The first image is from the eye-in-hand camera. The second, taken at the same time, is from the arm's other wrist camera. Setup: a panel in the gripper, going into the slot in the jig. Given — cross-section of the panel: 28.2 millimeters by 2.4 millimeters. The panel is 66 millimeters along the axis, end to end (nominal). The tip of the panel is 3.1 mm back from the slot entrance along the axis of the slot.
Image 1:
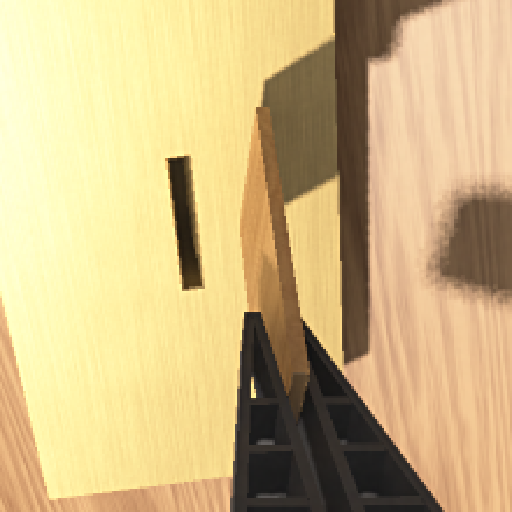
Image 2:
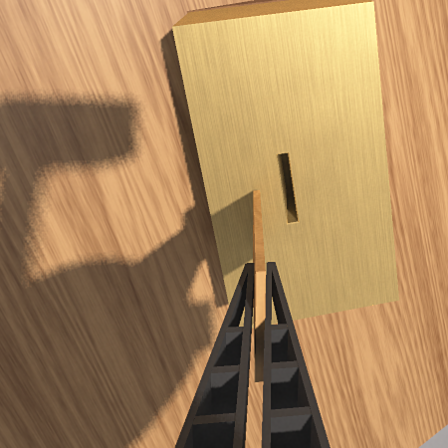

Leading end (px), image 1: (253, 168)
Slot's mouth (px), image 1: (186, 225)
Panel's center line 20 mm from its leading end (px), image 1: (262, 237)
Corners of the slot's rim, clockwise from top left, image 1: (167, 159), (189, 156), (203, 286), (183, 289)
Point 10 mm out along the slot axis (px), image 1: (191, 250)
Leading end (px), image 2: (256, 226)
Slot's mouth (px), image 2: (287, 189)
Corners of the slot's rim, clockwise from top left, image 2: (276, 155), (287, 153), (298, 222), (287, 223)
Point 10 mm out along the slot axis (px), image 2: (288, 203)
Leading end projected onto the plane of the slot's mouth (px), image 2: (256, 221)
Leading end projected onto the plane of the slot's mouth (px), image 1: (250, 161)
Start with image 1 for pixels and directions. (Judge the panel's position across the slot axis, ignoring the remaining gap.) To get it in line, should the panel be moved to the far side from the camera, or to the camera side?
To the far side from the camera, 10 mm.
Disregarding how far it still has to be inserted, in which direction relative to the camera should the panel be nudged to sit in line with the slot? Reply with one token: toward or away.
away
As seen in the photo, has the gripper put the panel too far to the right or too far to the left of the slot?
It has put it too far to the right.
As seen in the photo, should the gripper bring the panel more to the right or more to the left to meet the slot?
It should bring it more to the left.
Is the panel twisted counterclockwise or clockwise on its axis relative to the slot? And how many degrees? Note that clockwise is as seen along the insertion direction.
9° clockwise
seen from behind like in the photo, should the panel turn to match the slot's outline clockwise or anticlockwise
anticlockwise
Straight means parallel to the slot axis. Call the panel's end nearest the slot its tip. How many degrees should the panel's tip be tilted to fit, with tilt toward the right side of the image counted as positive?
-6°
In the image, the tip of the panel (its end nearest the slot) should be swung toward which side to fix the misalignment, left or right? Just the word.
left
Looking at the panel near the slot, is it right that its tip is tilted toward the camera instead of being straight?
Yes
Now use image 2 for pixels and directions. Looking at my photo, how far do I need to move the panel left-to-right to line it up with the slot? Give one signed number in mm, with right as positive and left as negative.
+12 mm
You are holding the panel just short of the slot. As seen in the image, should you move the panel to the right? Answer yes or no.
Yes
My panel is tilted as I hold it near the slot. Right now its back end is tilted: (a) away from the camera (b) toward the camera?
b
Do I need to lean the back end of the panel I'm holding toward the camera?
No.
